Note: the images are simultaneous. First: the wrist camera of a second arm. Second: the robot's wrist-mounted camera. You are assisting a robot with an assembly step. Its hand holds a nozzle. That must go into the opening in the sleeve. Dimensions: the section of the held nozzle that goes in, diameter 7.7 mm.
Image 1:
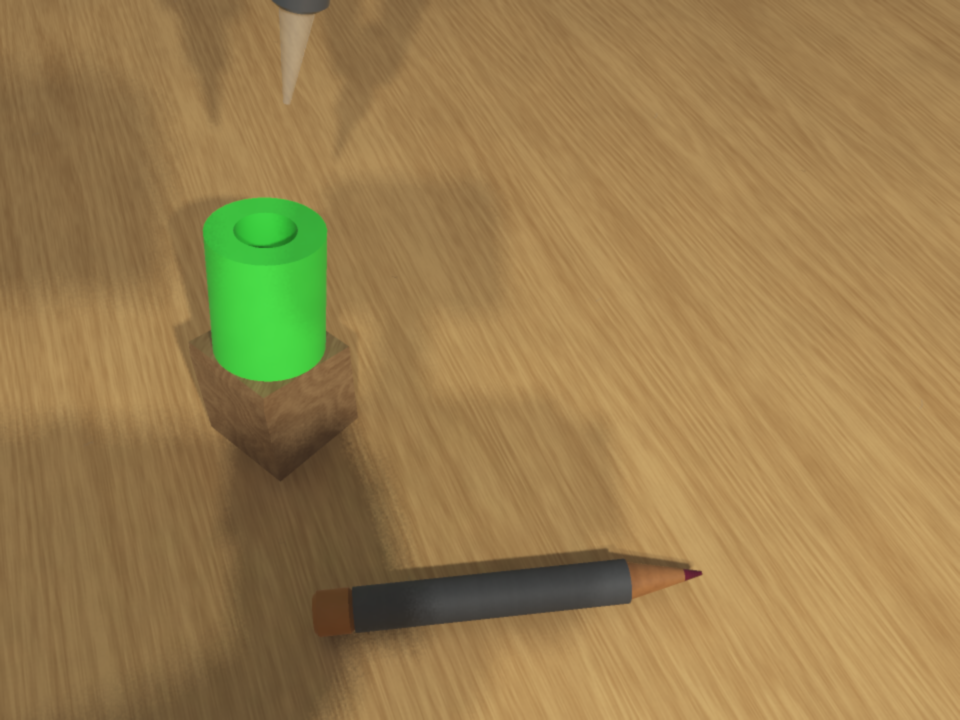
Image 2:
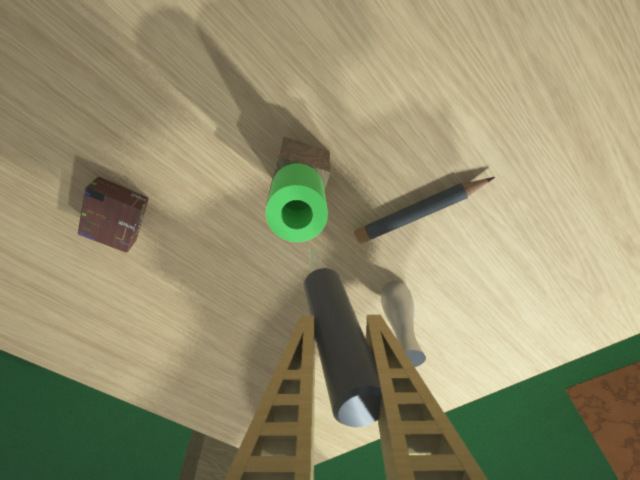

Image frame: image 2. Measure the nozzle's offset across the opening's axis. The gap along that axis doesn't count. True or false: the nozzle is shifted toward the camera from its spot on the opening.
True

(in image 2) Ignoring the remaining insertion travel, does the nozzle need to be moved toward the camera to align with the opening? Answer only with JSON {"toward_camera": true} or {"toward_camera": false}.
{"toward_camera": false}

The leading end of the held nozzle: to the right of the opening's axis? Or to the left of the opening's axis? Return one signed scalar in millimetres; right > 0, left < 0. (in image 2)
6

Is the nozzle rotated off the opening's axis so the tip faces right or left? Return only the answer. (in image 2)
left

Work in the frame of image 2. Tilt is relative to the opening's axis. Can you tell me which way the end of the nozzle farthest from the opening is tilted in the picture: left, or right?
Right

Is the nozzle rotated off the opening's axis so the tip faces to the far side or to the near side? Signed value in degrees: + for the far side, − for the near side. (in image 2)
0

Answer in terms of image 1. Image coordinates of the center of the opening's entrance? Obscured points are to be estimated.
[265, 230]

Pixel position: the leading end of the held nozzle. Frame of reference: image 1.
[286, 102]

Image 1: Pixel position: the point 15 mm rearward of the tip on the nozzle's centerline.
[294, 37]

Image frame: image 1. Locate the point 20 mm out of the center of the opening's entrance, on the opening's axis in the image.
[263, 155]

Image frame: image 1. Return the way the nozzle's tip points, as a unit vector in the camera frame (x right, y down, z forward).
[-0.23, 0.71, 0.67]

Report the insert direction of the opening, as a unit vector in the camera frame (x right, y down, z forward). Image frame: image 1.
[-0.11, 0.76, 0.65]

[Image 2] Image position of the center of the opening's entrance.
[296, 214]

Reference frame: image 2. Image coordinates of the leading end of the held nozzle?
[311, 249]

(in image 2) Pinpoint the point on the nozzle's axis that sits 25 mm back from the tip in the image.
[323, 286]

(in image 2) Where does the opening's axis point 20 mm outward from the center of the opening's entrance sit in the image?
[296, 234]

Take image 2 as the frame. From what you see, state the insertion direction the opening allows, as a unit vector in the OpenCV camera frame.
[-0.04, -0.48, 0.88]

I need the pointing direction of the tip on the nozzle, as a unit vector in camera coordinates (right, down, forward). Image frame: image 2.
[-0.16, -0.47, 0.87]

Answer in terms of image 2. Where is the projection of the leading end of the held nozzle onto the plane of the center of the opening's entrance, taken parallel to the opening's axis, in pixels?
[309, 213]

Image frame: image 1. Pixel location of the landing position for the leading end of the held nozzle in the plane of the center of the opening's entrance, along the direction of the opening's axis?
[288, 235]
